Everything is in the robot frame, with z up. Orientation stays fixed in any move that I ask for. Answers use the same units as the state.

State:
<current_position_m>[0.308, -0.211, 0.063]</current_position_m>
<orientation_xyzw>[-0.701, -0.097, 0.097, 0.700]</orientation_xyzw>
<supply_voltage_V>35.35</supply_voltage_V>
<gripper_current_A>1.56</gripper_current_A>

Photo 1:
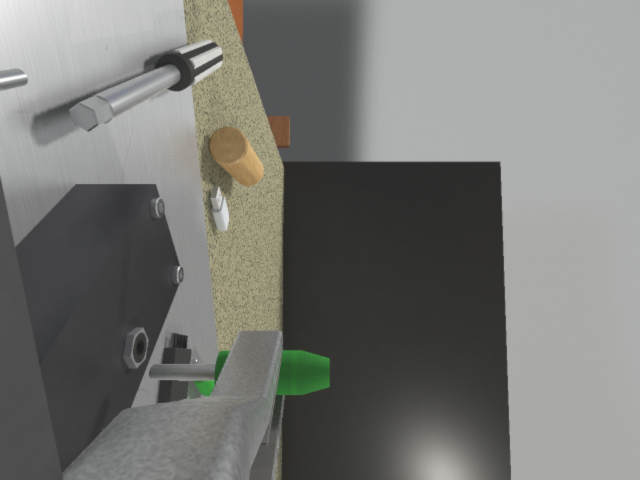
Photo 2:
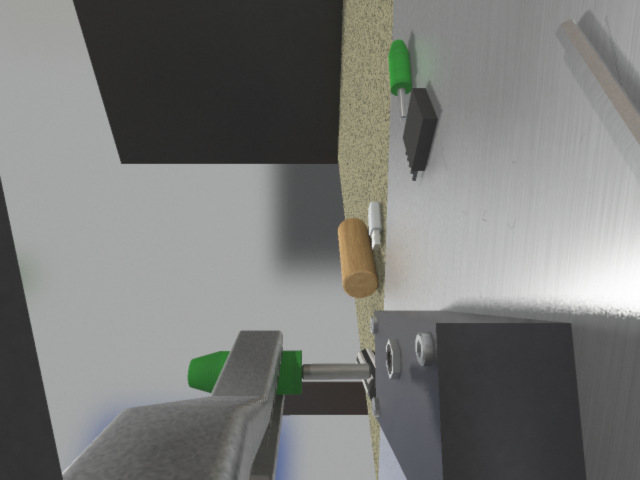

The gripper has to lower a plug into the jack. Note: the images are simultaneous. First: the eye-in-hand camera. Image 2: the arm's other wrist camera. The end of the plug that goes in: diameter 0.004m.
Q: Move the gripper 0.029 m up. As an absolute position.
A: [0.308, -0.211, 0.092]

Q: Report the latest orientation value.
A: [-0.701, -0.097, 0.097, 0.700]
